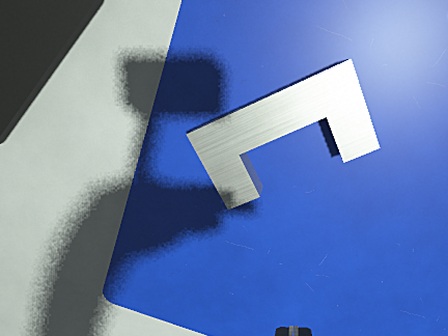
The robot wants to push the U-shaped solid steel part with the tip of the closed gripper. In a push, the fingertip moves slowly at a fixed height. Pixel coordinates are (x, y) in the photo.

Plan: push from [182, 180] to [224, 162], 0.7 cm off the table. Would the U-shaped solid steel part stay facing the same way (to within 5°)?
Yes
